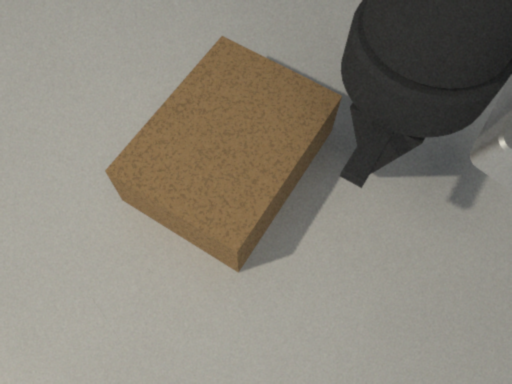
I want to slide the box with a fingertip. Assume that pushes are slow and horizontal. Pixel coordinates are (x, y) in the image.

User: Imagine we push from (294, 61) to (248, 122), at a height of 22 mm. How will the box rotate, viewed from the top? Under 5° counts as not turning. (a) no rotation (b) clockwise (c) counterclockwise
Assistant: a
